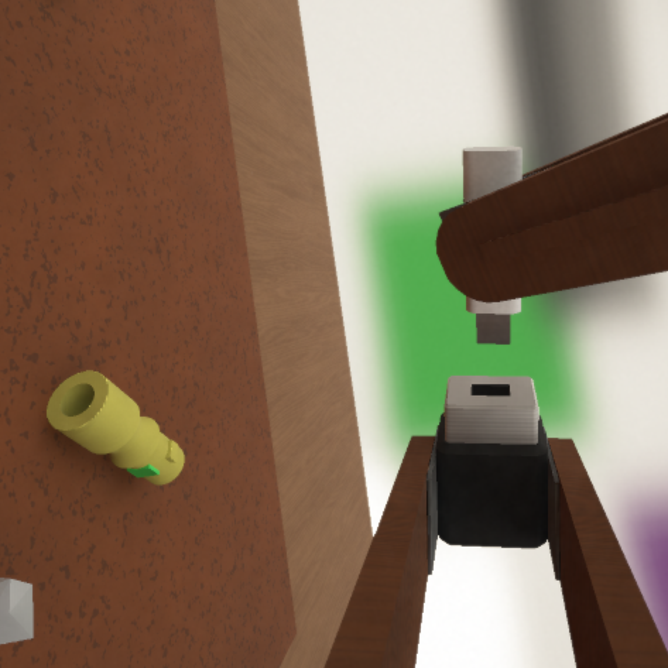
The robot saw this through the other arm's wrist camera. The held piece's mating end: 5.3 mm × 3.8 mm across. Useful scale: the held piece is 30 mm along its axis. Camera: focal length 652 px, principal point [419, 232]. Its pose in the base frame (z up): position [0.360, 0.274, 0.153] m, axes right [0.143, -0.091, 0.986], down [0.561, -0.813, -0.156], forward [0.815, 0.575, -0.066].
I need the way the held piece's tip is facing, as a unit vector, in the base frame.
[0.77, -0.63, -0.13]
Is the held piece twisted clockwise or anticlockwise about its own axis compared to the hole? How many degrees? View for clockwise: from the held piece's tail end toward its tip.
Clockwise, 3°
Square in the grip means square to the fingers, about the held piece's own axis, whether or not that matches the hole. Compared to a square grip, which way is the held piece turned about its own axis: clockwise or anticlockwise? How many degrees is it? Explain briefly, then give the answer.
Across its tip, its midline runs from [477, 338] to [510, 339]
Square in the fingers, that would run from [479, 335] to [508, 342]
So it's rolled about 26° anticlockwise
=> Anticlockwise, 26°
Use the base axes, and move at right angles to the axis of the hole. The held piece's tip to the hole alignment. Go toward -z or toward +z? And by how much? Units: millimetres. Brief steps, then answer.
Move to the right ≈ -0.6 mm, along [0.05, -0.14, 0.99]
Move further from the camera ≈ 3.8 mm, along [0.73, 0.68, 0.06]
z: -0.6 × 0.99 + 3.8 × 0.06 = -0.4 mm
=> -z, 0.4 mm
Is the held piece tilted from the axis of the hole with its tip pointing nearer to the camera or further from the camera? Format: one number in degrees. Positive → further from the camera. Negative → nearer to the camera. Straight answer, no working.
7
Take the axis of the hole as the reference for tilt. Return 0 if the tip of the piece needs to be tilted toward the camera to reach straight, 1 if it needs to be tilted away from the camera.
0
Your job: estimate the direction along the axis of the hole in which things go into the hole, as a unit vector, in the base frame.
[0.68, -0.72, -0.14]
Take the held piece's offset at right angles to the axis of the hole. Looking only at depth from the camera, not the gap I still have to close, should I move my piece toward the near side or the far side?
Toward the far side.
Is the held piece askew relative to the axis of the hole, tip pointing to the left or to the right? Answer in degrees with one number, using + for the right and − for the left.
0
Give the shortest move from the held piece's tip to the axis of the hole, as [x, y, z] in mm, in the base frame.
[2.7, 2.6, -0.4]
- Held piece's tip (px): [493, 339]
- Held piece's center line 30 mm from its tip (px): [492, 152]
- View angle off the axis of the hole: 68°
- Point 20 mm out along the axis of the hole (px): [489, 273]
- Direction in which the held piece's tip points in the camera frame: [0.04, 0.96, 0.27]
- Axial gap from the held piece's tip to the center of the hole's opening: 10.1 mm
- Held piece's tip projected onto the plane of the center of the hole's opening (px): [494, 399]
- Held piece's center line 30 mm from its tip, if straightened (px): [491, 149]
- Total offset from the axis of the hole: 3.8 mm
